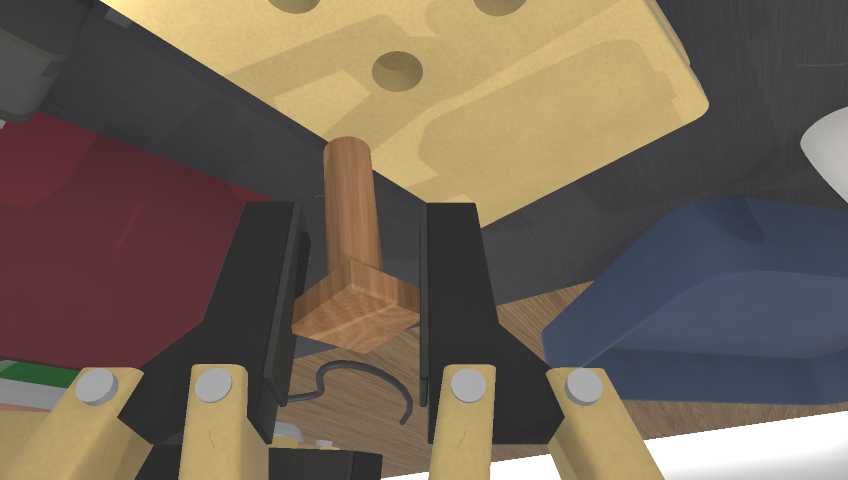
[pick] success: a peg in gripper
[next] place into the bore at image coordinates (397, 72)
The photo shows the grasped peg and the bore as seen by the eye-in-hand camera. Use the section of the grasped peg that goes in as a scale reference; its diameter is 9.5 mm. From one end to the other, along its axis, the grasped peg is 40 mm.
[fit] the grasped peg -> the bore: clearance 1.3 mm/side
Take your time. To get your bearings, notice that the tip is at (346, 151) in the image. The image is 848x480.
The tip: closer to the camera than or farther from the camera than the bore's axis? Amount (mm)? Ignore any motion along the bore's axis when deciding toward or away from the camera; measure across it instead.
closer, 2.8 mm

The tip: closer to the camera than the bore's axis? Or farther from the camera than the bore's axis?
closer
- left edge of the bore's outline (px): (371, 71)

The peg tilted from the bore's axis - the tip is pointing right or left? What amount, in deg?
left, 5°

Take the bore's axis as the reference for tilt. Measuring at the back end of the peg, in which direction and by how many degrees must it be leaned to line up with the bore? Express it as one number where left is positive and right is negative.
+5°
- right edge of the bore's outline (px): (422, 73)
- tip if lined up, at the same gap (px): (400, 162)

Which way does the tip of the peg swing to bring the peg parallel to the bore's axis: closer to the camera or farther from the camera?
closer

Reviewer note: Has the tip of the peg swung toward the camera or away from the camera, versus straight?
The tip has swung 5° away from the camera.
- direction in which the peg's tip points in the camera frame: [-0.13, -0.79, 0.59]
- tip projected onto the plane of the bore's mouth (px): (350, 61)
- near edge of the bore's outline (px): (398, 51)
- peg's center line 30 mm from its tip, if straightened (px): (341, 282)
